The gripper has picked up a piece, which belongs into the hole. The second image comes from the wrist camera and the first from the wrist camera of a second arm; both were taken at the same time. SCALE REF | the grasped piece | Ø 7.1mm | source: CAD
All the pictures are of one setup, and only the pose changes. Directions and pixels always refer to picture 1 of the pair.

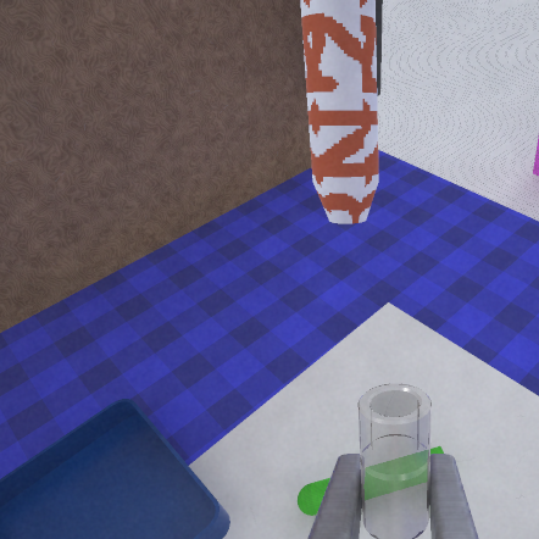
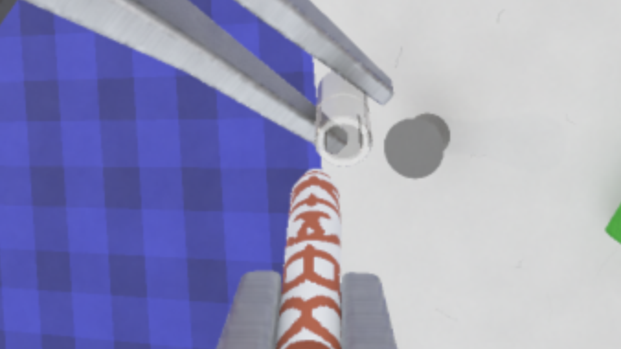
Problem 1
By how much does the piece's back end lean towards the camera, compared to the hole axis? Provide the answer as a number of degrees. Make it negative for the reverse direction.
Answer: 0
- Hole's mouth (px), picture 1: [394, 400]

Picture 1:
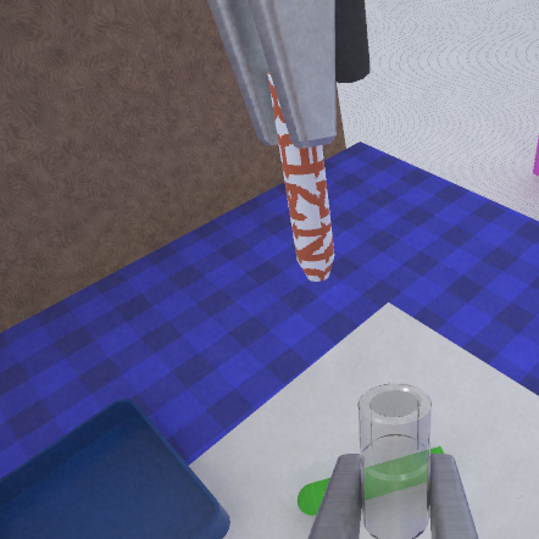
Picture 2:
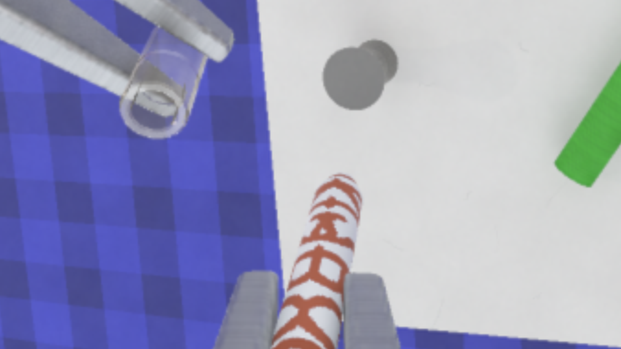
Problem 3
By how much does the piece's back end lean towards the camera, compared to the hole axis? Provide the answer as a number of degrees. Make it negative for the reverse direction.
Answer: 11
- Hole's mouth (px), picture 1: [394, 400]
